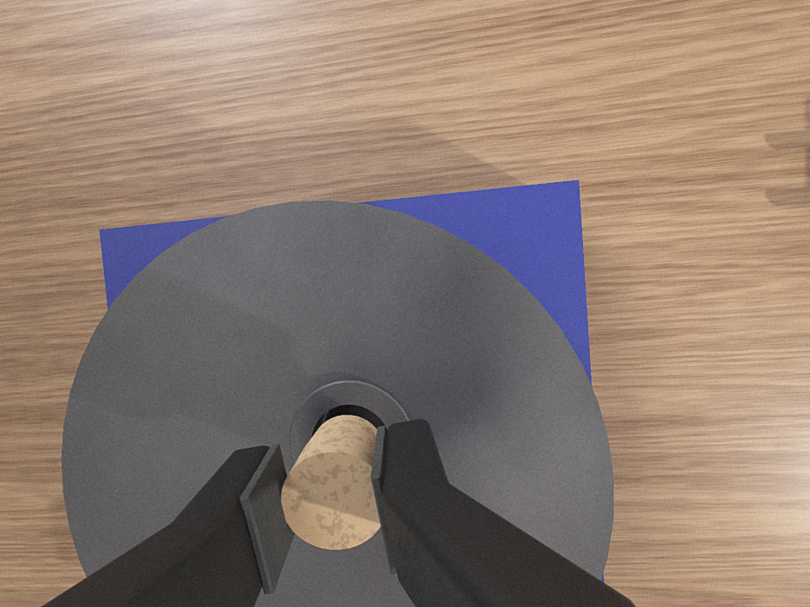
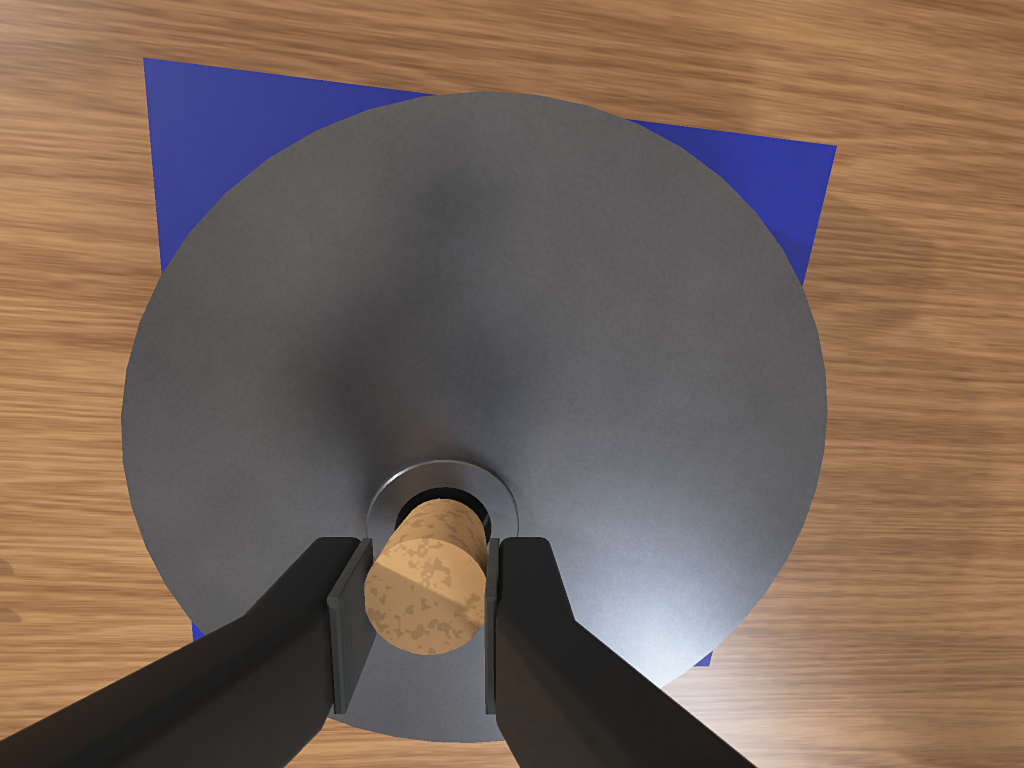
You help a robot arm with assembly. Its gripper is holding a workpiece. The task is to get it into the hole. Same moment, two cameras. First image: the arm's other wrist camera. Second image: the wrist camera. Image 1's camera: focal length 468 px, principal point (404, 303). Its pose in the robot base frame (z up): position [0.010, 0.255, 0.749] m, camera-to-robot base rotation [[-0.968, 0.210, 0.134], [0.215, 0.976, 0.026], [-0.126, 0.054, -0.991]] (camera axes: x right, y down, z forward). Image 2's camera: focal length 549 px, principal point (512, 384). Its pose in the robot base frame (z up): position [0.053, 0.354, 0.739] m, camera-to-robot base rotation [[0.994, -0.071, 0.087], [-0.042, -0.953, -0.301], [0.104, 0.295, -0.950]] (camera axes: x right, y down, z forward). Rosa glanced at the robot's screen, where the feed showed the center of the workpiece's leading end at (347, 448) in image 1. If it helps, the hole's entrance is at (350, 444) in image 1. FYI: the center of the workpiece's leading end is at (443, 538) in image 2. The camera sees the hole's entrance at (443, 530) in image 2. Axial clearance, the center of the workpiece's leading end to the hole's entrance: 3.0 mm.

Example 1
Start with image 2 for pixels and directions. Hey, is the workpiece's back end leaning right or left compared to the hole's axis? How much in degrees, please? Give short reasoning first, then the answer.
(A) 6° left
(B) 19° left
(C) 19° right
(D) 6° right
Leading end at (443, 538)
20 mm back along its center line: (428, 590)
If it were straight, that would be at (441, 603)
The difference has a component of 12.9 px left
At about 5.81 px/mm, that's 12.9 / 5.81 = 2.2 mm
Its back end leans asin(2.2 / 20) = 6° that way, so its leading end points right
=> A
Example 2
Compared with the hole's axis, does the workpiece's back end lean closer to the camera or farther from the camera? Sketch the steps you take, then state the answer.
Leading end at (443, 538)
20 mm back along its center line: (428, 590)
If it were straight, that would be at (441, 603)
The difference has a component of 12.3 px closer to the camera
At about 4.85 px/mm, that's 12.3 / 4.85 = 2.5 mm
Its back end leans asin(2.5 / 20) = 7° that way, so its leading end points farther from the camera
=> Closer
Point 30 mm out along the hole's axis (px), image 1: (312, 500)
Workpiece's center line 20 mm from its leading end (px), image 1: (336, 494)
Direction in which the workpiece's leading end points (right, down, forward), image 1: [0.00, -0.17, 0.99]
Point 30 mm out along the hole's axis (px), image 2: (440, 631)
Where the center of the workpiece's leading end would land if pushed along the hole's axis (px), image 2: (443, 530)
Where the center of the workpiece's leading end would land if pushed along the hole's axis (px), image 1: (350, 444)
